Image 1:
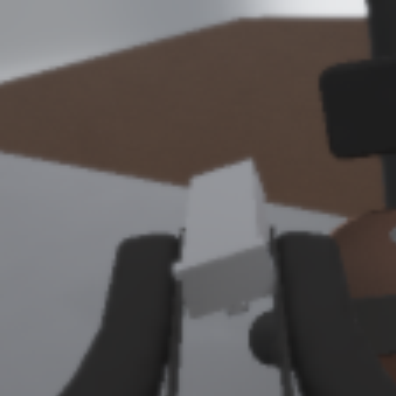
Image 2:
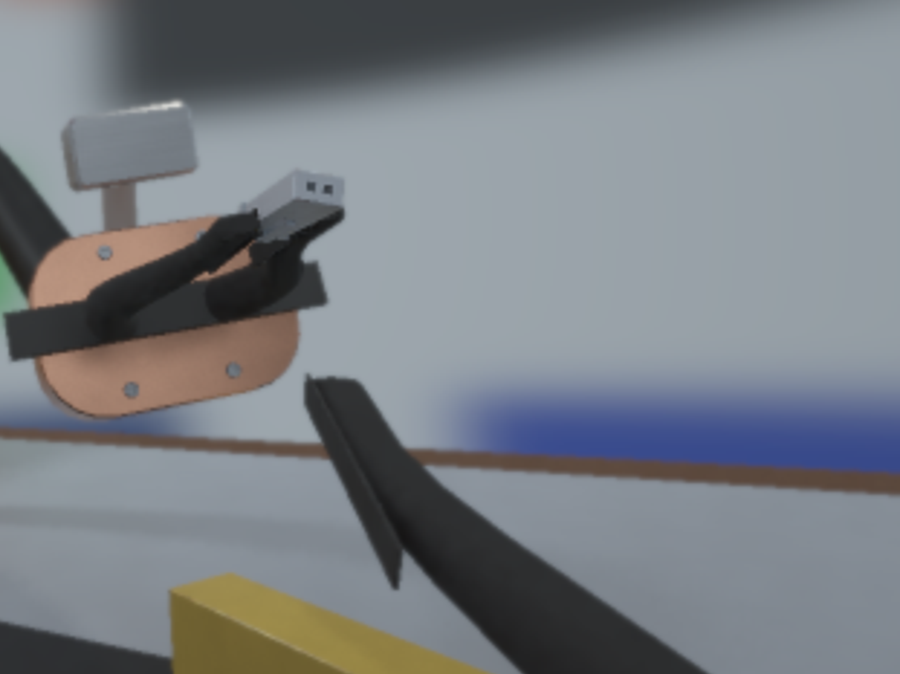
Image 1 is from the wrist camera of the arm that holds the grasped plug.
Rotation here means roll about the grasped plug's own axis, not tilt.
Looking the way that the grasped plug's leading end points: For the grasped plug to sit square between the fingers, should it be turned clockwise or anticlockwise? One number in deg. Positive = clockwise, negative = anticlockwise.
18

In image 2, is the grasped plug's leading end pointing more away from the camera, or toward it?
Toward

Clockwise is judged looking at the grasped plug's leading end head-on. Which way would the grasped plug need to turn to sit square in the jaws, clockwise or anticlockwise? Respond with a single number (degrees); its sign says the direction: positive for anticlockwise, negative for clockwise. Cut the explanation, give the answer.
18

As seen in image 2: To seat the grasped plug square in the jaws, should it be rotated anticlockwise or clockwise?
Anticlockwise

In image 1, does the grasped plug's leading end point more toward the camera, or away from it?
Away
